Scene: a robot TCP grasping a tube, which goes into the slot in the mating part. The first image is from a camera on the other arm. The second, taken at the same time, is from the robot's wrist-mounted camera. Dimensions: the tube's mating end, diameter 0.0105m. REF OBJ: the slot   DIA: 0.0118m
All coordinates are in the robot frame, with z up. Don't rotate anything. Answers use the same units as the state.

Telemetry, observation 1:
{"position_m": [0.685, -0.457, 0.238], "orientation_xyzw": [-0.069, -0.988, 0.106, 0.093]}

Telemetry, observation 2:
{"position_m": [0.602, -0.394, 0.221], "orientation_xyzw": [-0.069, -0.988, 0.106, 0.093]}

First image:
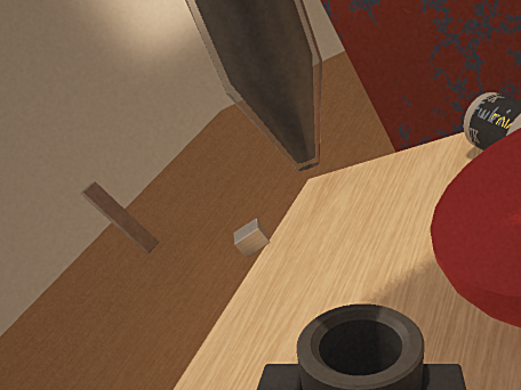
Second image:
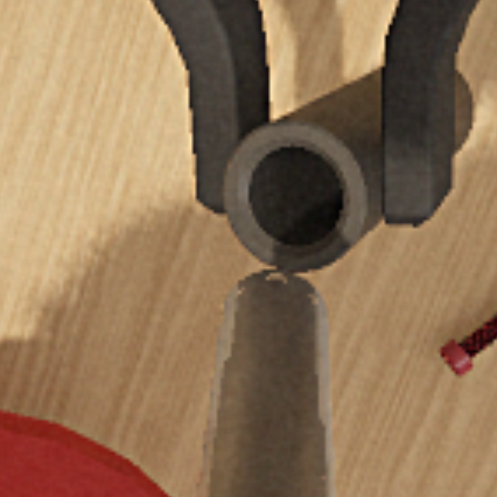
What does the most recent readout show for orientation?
[-0.069, -0.988, 0.106, 0.093]

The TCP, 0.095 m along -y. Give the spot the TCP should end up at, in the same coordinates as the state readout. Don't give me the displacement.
[0.602, -0.489, 0.221]
